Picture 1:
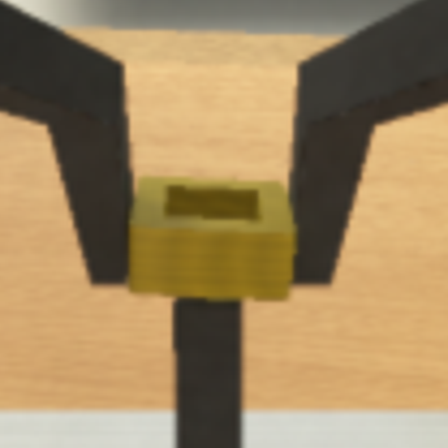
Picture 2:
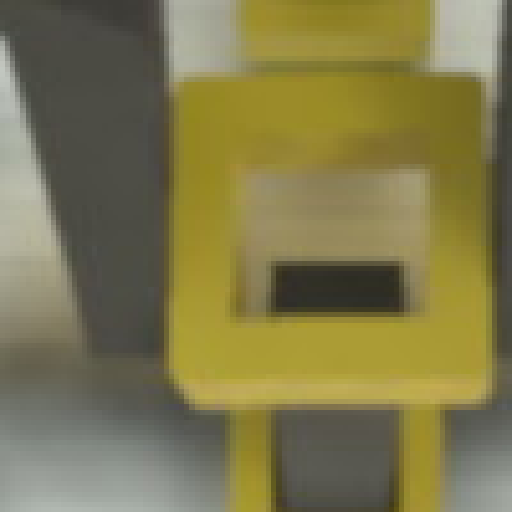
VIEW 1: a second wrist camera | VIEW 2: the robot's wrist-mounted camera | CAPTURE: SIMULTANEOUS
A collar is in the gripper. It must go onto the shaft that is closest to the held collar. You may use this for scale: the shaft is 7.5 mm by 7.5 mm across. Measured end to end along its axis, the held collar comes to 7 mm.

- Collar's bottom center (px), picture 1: [209, 267]
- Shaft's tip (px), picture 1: [208, 293]
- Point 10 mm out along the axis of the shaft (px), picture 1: [208, 206]
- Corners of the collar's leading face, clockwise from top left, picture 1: [137, 236], [280, 243], [290, 303], [127, 295]
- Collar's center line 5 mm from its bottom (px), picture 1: [211, 223]
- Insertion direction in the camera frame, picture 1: [0.00, 0.94, 0.33]
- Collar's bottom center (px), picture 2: [336, 258]
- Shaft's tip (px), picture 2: [337, 328]
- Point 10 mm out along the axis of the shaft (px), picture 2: [338, 287]
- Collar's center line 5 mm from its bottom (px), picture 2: [331, 234]
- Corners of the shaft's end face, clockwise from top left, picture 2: [270, 262], [405, 262], [406, 395], [269, 395]
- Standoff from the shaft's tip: 4.2 mm
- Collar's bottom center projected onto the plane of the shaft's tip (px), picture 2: [336, 276]
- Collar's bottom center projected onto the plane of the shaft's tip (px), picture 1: [209, 304]

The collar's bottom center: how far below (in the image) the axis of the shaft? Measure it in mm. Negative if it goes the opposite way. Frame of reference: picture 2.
-2.9

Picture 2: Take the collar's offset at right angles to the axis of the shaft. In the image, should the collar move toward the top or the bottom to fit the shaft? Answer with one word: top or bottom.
bottom
